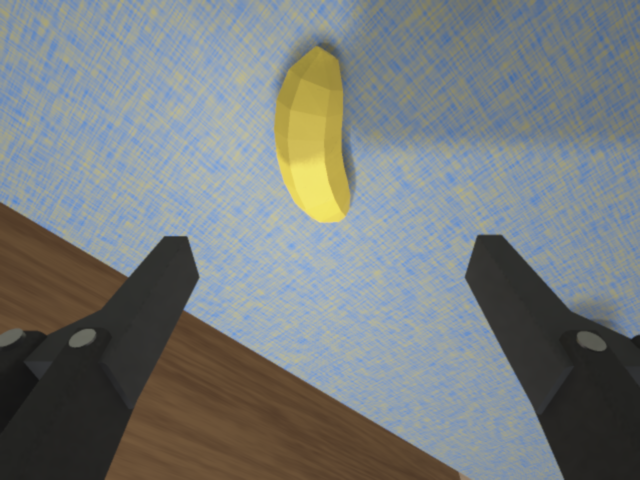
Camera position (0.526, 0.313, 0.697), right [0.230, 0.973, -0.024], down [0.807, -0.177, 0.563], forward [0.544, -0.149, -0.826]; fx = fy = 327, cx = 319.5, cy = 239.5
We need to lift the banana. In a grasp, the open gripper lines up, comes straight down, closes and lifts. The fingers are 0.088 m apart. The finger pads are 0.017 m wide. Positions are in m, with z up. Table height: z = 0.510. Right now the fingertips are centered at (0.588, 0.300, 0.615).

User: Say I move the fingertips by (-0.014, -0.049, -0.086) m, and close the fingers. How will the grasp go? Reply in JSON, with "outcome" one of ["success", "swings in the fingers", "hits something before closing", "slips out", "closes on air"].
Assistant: {"outcome": "hits something before closing"}

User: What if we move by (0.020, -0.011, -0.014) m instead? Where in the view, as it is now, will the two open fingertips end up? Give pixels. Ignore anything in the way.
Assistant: (202, 280) and (427, 281)

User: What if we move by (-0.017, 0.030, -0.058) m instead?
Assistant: (286, 132) and (496, 129)
